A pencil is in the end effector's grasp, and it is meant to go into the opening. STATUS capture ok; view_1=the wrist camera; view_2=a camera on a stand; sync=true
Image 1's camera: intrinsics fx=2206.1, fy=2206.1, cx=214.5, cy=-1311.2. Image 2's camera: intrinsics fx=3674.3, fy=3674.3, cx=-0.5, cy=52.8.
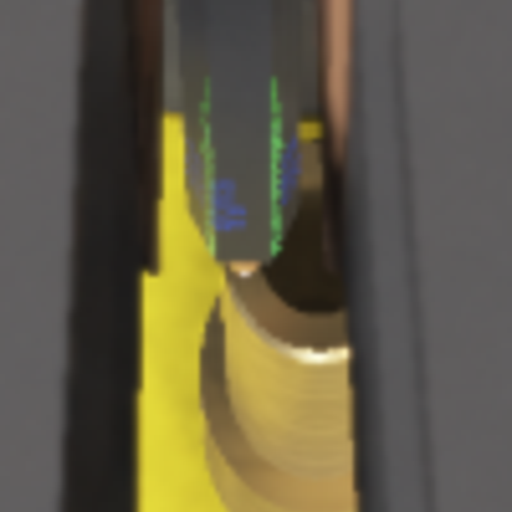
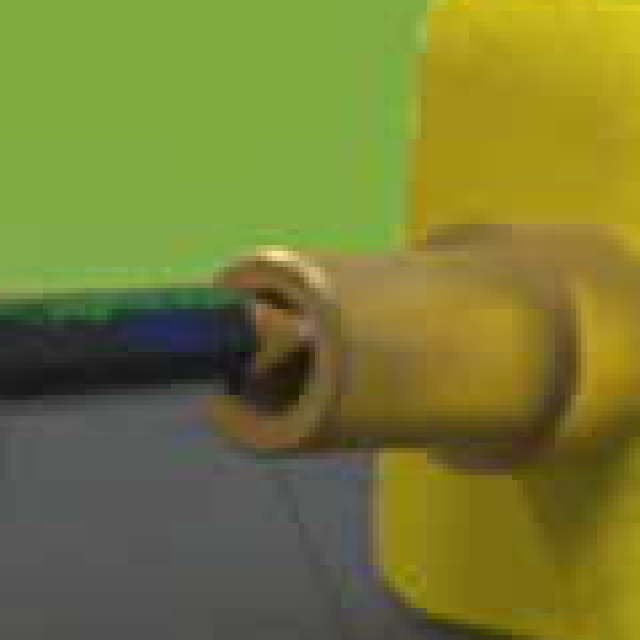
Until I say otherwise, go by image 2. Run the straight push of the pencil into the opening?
No. Swing the pencil's tail end 2 degrees toward the top of the picture, pivoting on its leading end. Shift the pencil 1 mm toward the bottom of the picture and 5 mm away from the viewer. Then push it straight in.
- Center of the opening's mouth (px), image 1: (317, 244)
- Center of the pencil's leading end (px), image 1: (243, 269)
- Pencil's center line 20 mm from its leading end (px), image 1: (241, 121)
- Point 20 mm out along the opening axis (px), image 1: (319, 111)
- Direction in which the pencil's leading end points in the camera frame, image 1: [0.01, 0.84, 0.54]
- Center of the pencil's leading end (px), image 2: (311, 330)
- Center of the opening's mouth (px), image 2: (263, 354)
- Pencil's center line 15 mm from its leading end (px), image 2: (148, 344)
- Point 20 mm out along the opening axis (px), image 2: (45, 360)
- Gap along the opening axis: 2 mm
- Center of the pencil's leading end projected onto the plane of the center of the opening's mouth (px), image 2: (327, 330)
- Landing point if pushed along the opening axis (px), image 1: (244, 279)
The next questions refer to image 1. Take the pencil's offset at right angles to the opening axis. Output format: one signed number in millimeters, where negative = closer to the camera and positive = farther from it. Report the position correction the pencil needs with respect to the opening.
2
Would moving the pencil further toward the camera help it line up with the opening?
No
